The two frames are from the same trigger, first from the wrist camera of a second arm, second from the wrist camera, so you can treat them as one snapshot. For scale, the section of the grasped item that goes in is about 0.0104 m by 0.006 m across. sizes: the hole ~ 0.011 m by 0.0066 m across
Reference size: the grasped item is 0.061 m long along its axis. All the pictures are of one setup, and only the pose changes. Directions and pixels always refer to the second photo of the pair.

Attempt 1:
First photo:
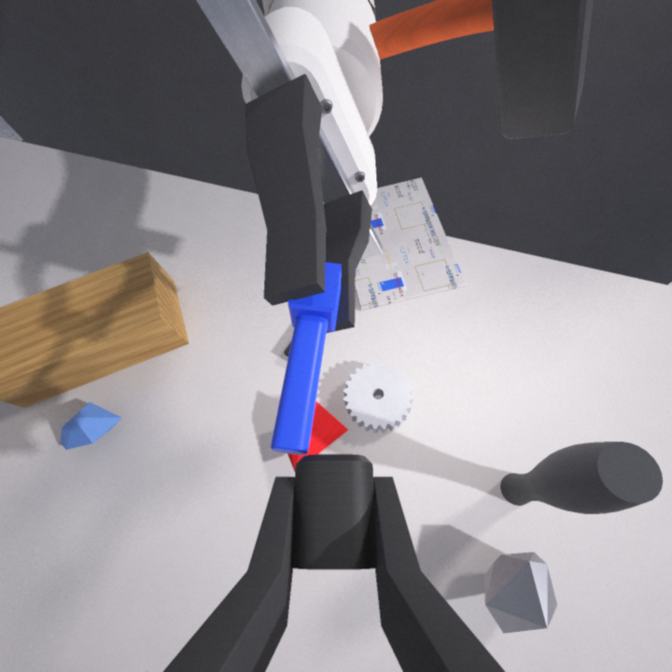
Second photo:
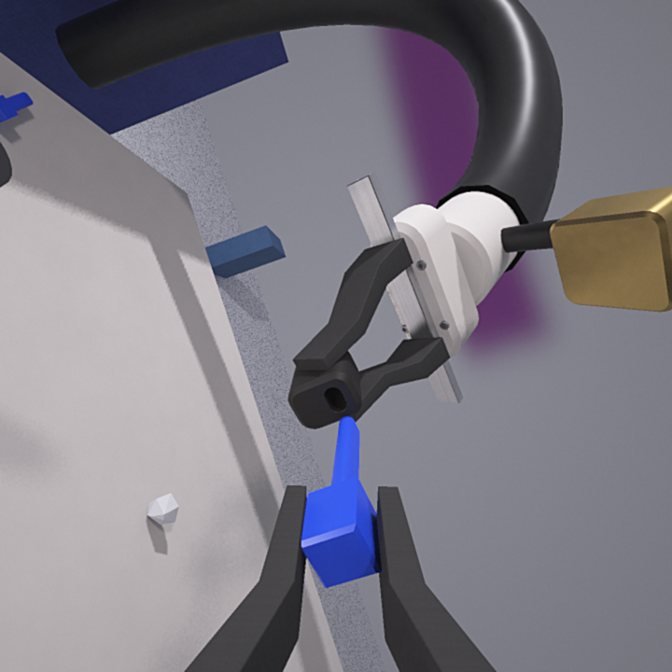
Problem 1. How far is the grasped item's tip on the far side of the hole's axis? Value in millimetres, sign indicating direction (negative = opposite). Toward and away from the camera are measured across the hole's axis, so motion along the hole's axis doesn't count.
11.1

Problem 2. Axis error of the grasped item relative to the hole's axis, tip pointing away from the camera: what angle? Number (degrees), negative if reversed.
6.4

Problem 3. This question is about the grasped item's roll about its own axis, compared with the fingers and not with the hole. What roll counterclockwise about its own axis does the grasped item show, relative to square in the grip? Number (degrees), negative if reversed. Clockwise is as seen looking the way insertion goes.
24.8

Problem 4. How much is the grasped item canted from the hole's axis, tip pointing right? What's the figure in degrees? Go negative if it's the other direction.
3.2
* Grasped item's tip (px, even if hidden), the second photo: (349, 427)
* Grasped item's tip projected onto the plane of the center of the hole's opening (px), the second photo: (349, 425)

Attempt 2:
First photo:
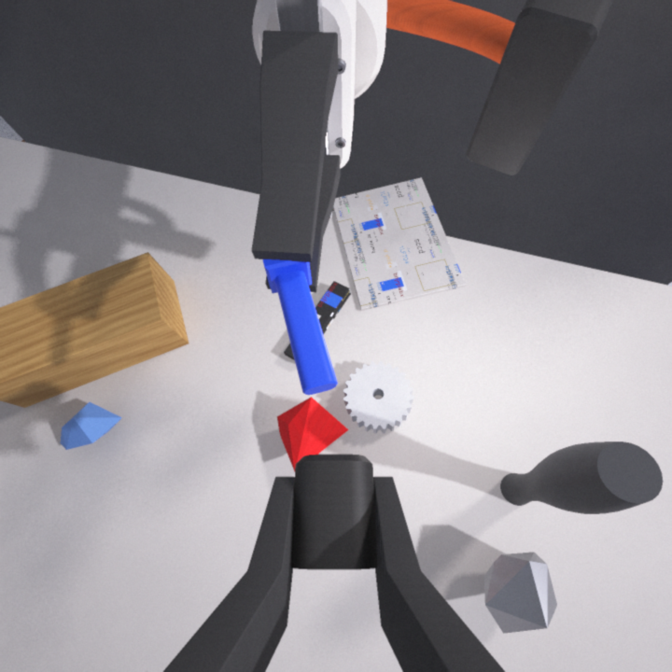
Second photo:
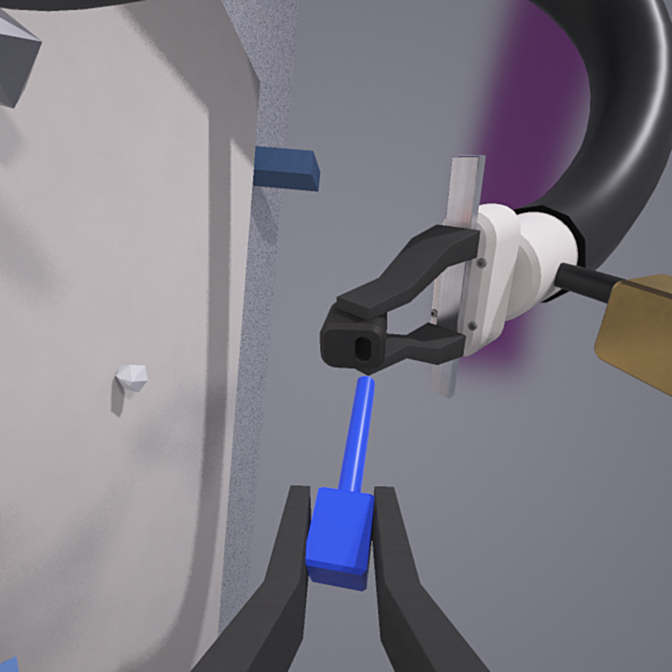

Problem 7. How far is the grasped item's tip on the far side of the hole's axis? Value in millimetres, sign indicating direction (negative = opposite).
3.4

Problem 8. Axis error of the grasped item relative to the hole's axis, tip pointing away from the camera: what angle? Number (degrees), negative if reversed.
-15.5

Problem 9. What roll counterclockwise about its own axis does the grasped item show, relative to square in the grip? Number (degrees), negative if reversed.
2.7

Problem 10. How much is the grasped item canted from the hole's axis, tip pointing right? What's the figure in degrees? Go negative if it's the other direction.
0.0
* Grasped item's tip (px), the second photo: (366, 385)
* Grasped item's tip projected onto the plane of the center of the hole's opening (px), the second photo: (370, 358)

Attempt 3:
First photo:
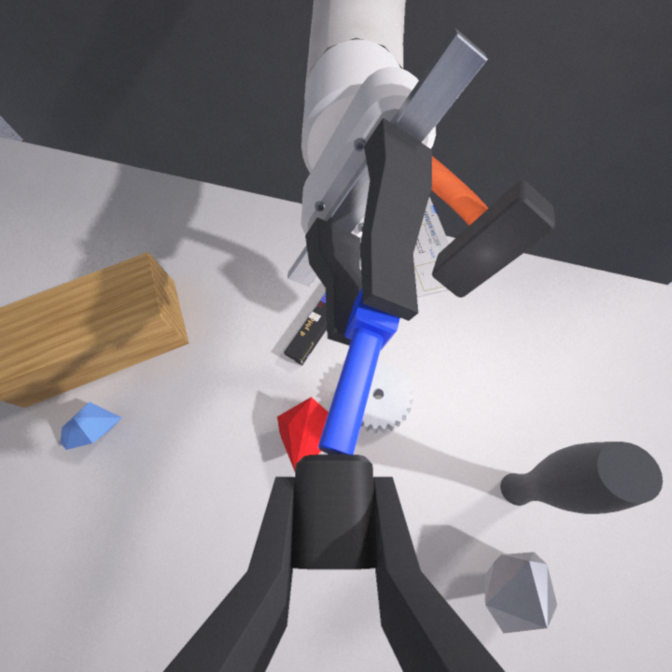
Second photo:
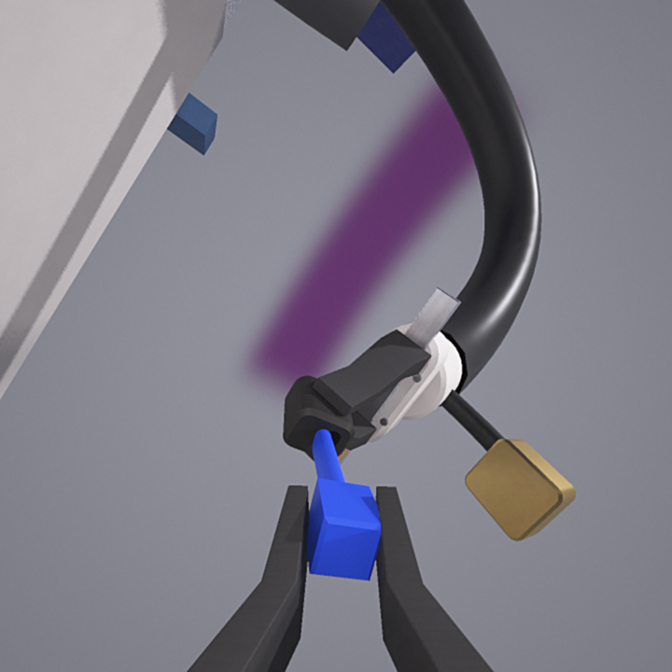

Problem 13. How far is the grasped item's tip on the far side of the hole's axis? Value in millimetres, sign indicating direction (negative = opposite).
-2.4

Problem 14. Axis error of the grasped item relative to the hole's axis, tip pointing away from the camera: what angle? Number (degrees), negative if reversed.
16.6

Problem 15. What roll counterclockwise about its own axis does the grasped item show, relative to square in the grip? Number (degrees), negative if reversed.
-14.0

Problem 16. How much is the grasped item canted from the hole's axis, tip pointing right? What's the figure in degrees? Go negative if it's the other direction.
-4.0
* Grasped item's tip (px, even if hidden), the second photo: (321, 441)
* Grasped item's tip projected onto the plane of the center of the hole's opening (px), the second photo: (320, 438)

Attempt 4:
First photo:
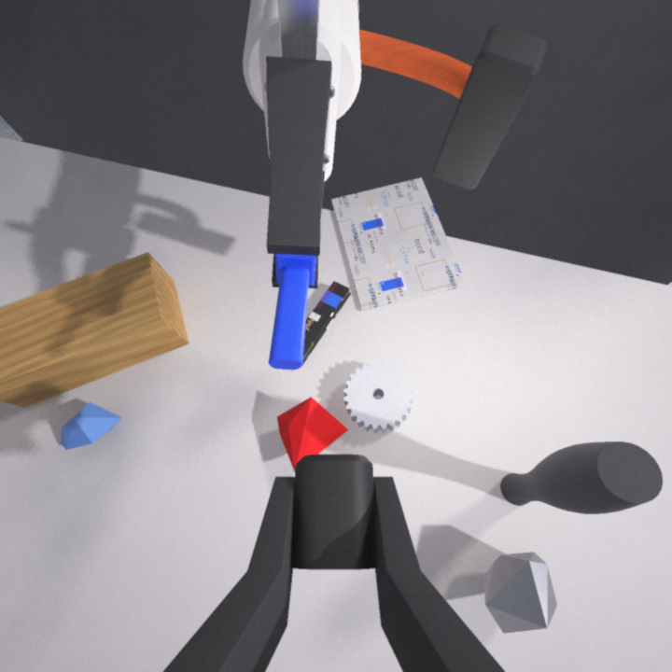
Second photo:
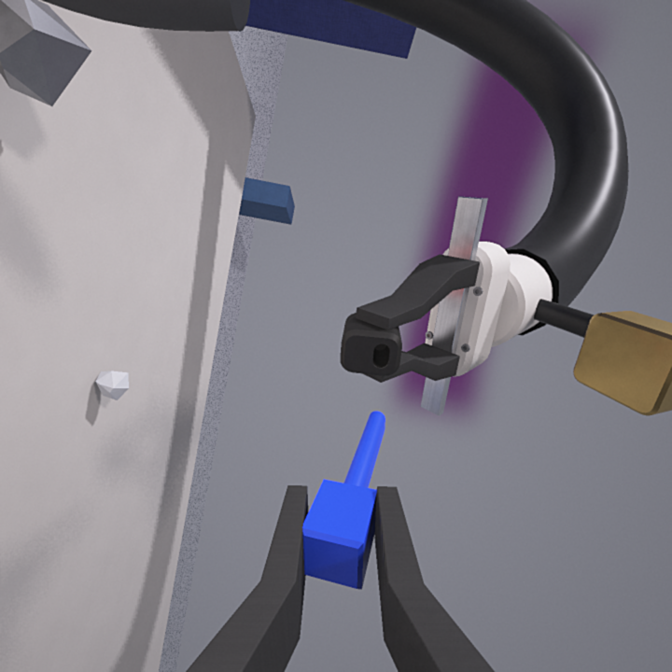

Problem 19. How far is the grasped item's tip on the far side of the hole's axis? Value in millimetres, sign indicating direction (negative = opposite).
14.5

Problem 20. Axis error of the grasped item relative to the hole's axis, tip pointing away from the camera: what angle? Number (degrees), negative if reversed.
2.2

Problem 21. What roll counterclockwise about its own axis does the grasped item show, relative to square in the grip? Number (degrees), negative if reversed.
-0.3

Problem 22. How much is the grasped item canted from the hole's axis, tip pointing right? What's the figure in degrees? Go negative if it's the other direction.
10.8
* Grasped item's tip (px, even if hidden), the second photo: (377, 422)
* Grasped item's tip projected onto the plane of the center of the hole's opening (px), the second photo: (376, 386)

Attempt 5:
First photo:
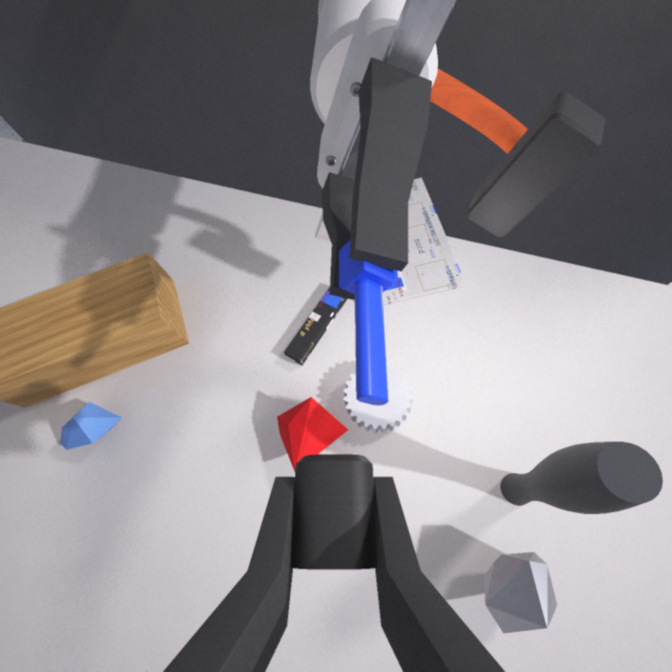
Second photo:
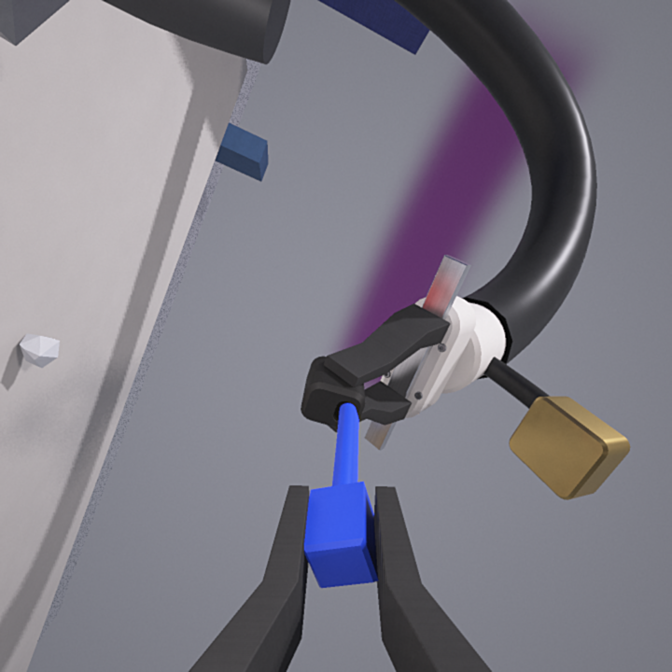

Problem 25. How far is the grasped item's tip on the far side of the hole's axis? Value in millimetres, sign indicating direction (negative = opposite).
-11.0

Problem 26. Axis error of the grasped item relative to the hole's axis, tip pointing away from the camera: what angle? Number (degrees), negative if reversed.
1.5

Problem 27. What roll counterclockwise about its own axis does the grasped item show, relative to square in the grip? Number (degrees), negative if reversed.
15.2

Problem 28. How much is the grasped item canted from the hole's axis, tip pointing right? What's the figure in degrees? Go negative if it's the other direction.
1.9
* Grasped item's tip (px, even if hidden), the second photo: (349, 414)
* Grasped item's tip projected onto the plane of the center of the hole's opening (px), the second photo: (349, 390)

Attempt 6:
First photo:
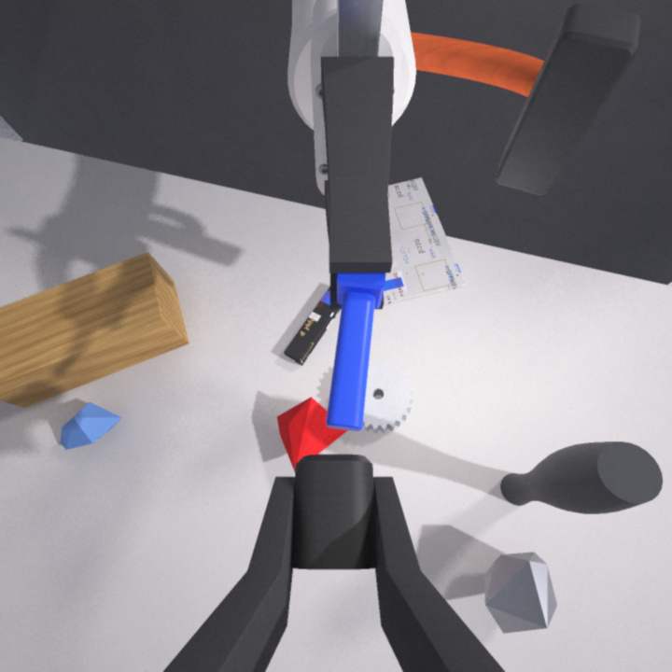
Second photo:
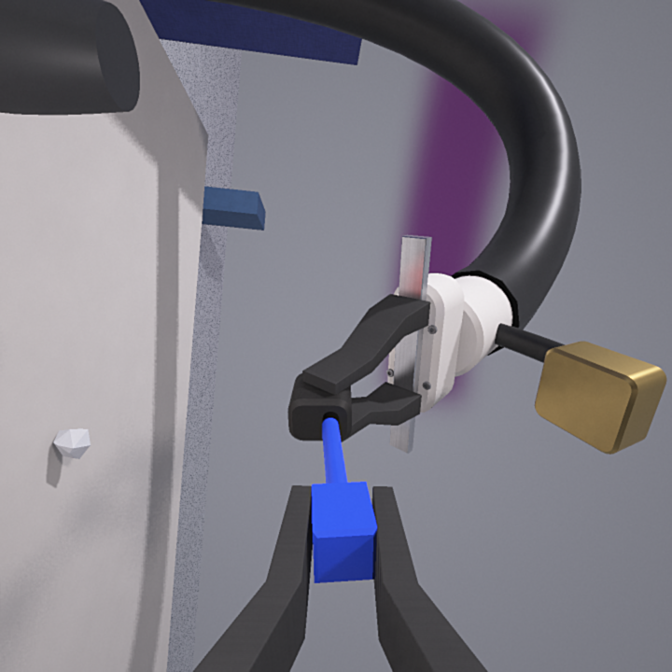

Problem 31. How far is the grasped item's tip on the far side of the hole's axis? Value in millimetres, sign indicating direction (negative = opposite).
-2.8

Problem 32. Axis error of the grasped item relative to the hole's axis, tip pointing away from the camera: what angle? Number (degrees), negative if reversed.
7.6

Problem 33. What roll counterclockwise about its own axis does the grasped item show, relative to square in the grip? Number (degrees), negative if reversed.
0.3

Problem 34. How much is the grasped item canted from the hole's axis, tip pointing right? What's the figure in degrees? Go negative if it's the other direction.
-4.7
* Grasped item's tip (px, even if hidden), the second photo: (330, 430)
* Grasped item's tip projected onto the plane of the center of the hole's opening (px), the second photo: (330, 417)
